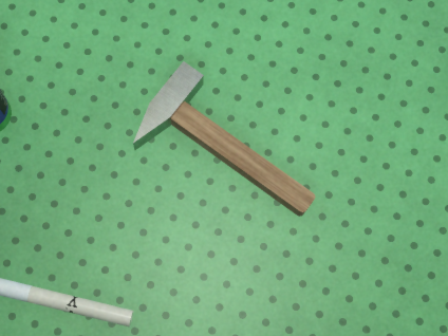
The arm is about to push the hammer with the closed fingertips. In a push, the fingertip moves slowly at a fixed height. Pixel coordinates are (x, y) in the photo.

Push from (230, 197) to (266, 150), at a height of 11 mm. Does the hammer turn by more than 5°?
Yes.
